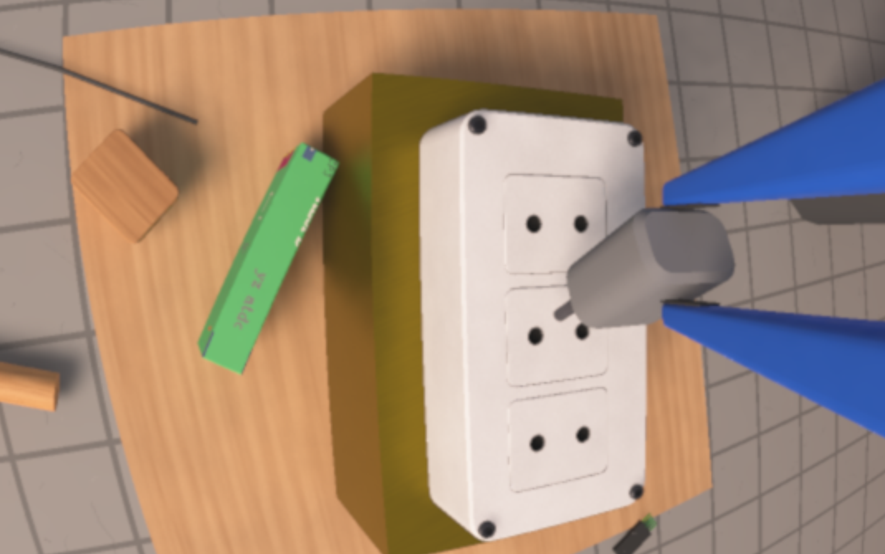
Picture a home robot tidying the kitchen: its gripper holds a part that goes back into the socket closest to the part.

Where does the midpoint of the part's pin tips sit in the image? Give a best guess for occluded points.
(583, 314)
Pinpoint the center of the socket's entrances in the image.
(559, 333)
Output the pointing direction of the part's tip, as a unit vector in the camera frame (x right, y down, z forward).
[-0.45, 0.41, 0.79]
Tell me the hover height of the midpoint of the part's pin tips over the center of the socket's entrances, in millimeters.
13
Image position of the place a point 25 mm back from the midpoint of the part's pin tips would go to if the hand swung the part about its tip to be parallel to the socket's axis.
(631, 320)
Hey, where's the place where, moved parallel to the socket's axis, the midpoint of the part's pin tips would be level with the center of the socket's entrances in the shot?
(562, 311)
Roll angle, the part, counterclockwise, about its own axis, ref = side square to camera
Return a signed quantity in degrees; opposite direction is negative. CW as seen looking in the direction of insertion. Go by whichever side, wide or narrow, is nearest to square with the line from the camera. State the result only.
-24
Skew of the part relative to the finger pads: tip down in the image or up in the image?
down
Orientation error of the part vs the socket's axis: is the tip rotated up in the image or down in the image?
down
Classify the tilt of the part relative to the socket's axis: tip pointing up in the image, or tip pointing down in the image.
down
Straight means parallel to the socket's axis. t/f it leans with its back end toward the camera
true
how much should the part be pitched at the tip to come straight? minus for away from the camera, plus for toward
+7°
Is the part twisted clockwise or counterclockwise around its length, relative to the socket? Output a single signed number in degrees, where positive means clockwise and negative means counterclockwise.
+1
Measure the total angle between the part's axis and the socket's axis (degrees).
24
